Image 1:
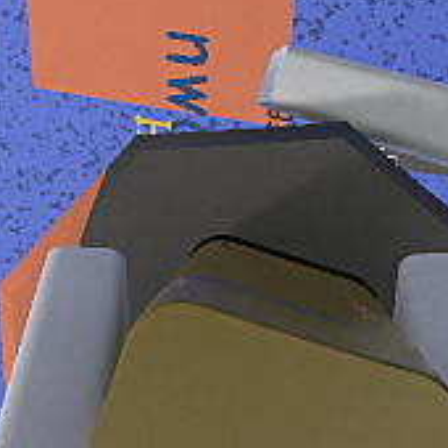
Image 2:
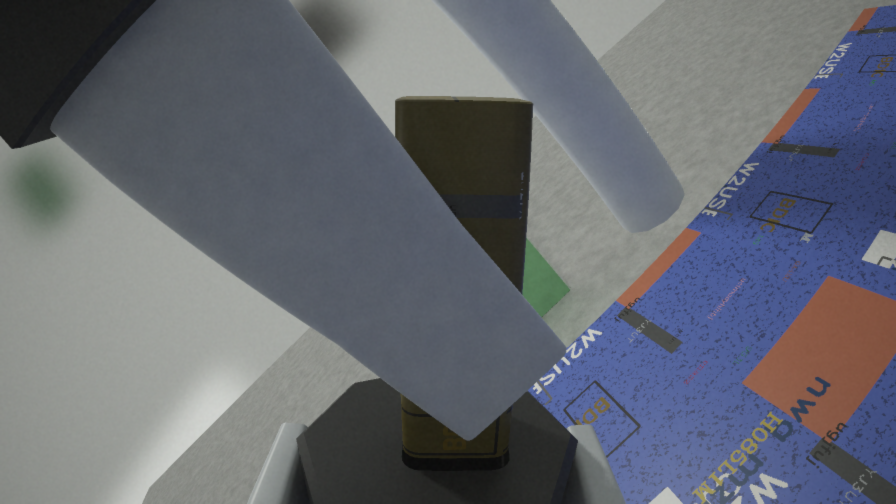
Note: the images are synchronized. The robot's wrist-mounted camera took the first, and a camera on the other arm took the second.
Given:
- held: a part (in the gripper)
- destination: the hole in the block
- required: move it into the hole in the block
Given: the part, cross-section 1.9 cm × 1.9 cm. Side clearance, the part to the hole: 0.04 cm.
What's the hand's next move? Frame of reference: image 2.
It's lined up and straight, so slide it straight in.
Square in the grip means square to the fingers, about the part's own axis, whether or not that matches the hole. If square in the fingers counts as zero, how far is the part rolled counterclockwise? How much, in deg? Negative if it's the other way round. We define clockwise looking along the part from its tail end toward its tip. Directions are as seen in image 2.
-17.6
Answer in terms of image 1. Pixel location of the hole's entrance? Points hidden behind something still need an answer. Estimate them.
(263, 347)
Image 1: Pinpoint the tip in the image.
(262, 351)
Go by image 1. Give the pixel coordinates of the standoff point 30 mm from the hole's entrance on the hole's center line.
(262, 398)
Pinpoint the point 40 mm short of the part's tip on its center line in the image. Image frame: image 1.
(259, 429)
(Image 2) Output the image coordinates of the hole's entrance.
(454, 435)
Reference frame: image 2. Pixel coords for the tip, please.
(454, 425)
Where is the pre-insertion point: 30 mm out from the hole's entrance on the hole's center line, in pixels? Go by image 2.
(458, 295)
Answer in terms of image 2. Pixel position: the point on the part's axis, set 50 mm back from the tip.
(461, 159)
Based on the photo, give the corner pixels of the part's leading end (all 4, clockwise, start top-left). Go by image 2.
(407, 396), (499, 396), (510, 458), (401, 458)
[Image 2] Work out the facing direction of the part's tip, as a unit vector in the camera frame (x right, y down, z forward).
[-0.01, 0.94, 0.33]
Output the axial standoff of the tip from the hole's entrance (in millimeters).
2 mm
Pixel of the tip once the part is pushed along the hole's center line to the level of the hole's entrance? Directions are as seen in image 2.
(454, 435)
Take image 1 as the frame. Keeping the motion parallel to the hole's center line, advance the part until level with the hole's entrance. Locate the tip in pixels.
(262, 348)
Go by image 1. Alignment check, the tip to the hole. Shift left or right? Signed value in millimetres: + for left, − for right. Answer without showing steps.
0
